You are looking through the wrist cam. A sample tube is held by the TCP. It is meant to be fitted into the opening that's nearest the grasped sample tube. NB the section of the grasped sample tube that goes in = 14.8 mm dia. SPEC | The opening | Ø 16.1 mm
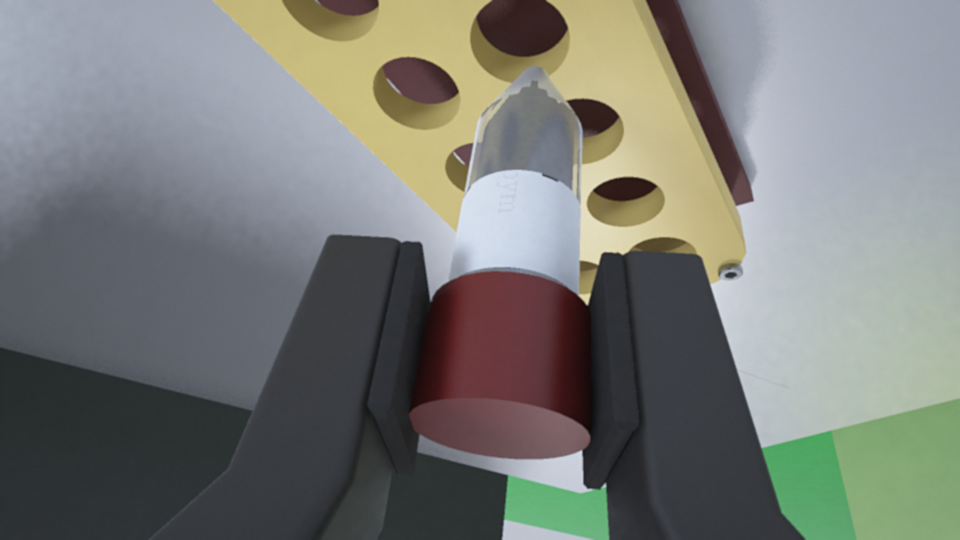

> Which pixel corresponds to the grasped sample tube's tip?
(535, 76)

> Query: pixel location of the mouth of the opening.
(519, 41)

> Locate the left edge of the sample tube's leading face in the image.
(523, 75)

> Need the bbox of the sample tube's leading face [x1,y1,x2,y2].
[523, 66, 547, 86]

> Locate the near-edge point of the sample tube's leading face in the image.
(536, 66)

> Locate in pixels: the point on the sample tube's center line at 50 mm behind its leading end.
(502, 383)

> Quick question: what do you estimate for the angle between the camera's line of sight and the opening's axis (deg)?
34°

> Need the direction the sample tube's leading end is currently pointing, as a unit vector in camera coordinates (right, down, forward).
[0.12, -0.82, 0.55]

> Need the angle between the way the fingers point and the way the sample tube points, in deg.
4°

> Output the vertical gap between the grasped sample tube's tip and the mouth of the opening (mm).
8.0 mm

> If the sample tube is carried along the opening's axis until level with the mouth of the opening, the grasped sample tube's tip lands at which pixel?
(538, 45)

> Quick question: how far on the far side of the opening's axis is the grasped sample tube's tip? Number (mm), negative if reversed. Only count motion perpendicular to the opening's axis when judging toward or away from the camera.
0.3

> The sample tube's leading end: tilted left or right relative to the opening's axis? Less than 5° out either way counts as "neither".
neither

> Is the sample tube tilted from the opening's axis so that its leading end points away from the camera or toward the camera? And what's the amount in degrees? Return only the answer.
0°

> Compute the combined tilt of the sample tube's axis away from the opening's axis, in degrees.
0°
